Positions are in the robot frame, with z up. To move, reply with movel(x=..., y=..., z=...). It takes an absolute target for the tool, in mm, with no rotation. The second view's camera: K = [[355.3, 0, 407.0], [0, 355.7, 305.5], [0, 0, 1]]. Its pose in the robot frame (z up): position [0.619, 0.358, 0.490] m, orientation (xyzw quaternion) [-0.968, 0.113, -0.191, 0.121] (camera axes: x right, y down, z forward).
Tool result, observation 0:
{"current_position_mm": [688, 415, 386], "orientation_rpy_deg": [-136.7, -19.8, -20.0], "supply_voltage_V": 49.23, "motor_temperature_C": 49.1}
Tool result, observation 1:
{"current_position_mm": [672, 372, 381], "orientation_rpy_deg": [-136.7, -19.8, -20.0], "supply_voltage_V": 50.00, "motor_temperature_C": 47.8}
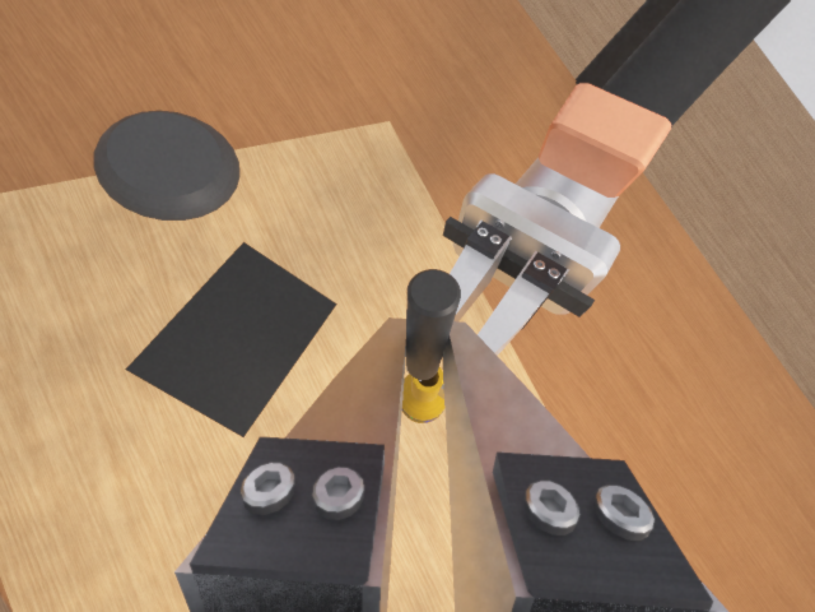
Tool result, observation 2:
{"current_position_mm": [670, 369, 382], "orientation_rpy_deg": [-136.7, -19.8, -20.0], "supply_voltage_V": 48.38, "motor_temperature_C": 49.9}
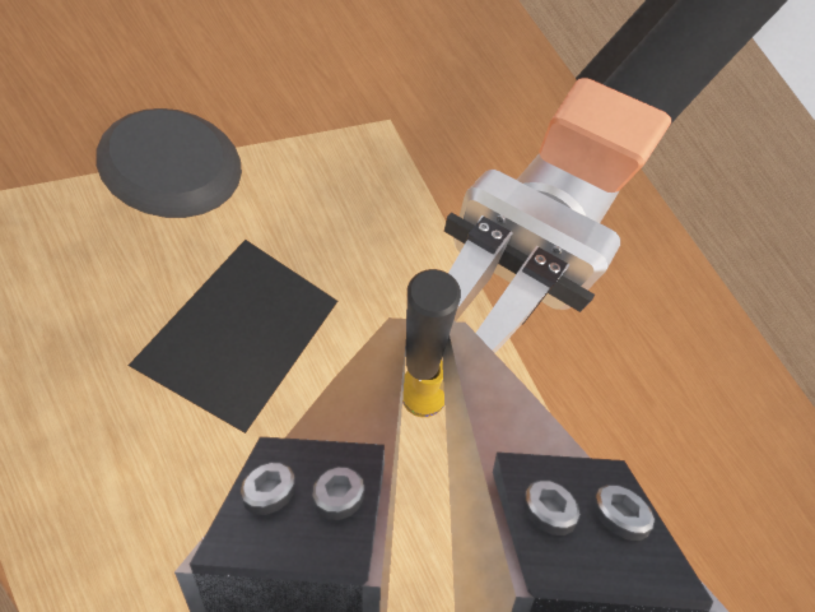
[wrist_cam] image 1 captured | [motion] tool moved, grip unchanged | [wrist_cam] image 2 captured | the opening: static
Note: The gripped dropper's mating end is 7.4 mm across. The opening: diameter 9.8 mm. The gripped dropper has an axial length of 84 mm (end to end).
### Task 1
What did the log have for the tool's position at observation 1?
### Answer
[672, 372, 381]
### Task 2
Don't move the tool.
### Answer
movel(x=670, y=369, z=382)
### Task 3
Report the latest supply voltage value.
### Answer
48.38 V
